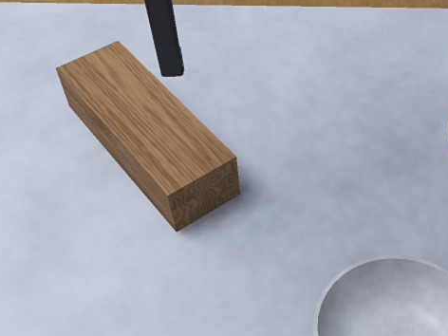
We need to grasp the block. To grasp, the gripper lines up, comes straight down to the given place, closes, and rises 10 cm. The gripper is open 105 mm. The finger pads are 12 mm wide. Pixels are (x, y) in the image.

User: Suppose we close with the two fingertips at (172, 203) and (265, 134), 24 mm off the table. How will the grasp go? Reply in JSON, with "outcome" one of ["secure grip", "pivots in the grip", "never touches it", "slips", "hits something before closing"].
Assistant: {"outcome": "hits something before closing"}
